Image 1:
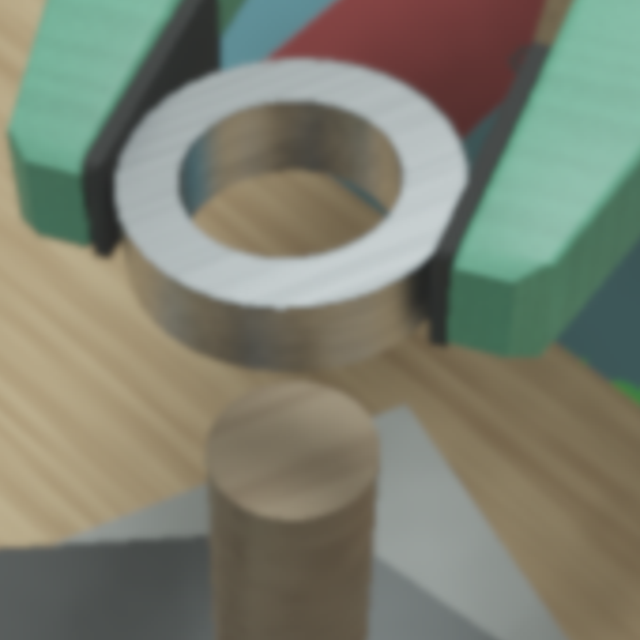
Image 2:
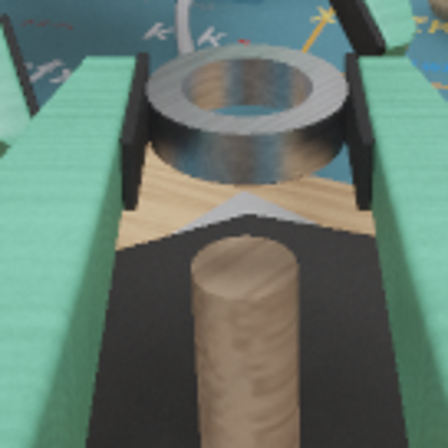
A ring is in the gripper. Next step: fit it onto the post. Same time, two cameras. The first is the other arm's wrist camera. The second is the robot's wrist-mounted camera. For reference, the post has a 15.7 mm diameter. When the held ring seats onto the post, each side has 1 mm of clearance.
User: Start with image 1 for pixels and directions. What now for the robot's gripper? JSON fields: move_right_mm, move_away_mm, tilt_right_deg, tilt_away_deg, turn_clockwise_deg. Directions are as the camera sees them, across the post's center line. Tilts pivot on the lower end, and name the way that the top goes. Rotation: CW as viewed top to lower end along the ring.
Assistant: {"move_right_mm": 0.3, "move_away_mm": -2.1, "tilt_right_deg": 1, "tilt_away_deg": -1, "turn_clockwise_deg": 0}
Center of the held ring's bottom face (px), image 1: (291, 248)
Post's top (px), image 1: (292, 449)
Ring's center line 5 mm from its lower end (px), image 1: (290, 202)
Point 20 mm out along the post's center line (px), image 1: (294, 293)
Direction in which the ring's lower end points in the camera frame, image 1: [0.07, 0.53, 0.84]
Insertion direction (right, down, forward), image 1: [0.05, 0.52, 0.85]
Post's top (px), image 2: (244, 266)
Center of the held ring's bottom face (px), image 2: (247, 135)
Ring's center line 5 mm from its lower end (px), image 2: (247, 102)
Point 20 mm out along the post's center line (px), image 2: (240, 147)
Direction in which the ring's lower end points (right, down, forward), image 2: [0.00, 0.91, 0.42]
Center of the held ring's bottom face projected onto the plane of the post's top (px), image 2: (251, 273)
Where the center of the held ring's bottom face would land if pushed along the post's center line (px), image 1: (290, 430)
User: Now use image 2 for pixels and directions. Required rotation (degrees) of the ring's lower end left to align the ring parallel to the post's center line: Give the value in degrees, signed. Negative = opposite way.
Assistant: -1
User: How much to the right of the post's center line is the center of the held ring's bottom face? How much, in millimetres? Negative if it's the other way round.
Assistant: +1
